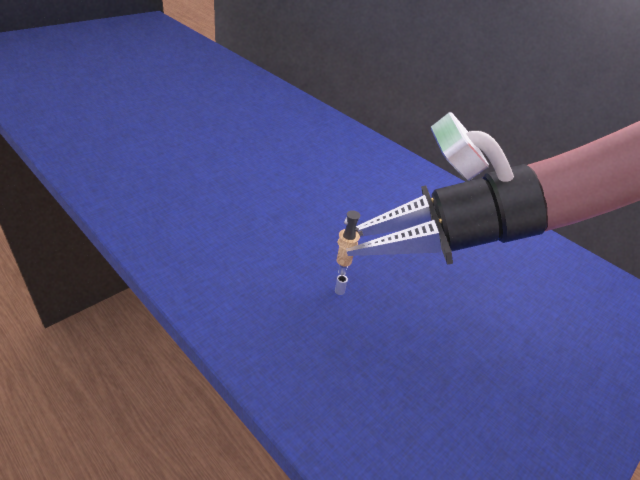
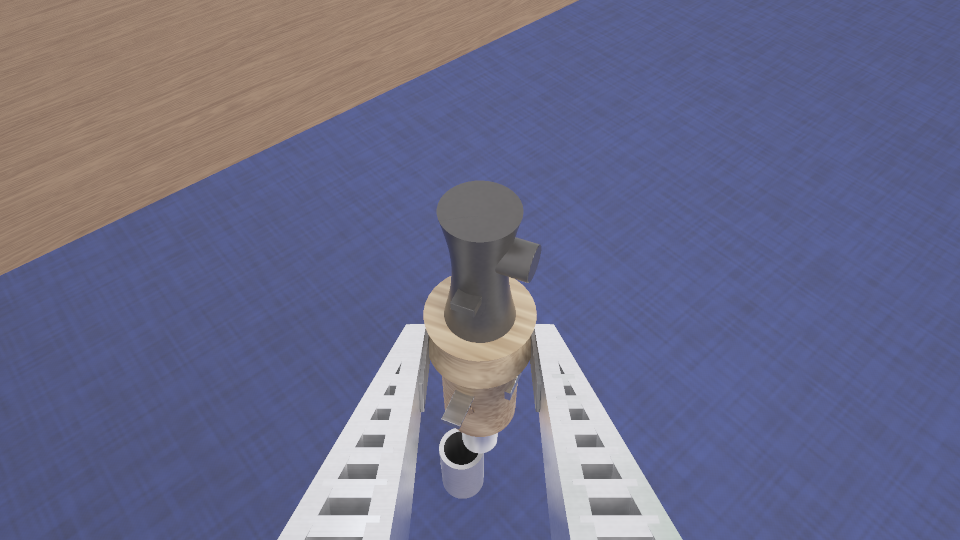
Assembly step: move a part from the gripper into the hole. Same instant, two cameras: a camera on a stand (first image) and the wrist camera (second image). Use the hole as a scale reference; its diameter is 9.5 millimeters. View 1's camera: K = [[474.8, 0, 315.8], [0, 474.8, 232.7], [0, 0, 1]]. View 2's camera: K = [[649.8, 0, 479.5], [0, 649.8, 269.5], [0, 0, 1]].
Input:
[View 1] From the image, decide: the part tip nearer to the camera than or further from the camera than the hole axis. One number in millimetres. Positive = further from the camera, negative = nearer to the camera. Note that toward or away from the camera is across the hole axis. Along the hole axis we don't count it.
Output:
4.6

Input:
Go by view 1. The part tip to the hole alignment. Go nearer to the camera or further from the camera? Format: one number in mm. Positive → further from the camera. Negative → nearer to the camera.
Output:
-4.6

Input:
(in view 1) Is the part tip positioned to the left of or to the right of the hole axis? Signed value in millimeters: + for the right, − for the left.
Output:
-1.8

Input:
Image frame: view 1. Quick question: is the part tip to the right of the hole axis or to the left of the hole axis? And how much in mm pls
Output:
1.8 mm left
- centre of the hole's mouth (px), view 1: x=342, y=278
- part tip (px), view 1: x=341, y=272
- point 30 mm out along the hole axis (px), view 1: x=346, y=259
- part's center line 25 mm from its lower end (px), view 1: x=345, y=256
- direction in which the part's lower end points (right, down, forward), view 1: [-0.11, 0.75, 0.65]
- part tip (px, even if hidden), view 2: x=480, y=437
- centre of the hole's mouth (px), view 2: x=461, y=447
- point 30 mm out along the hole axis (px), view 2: x=458, y=392
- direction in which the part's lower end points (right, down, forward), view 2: [0.00, 0.64, 0.77]
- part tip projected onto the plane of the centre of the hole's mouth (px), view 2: x=480, y=445
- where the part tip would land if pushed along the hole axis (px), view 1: x=341, y=275

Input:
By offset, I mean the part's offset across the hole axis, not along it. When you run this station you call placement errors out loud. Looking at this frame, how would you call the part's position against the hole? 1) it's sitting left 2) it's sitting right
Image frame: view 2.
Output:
2

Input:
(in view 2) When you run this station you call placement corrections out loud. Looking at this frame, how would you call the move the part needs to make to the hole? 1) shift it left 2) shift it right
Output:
1
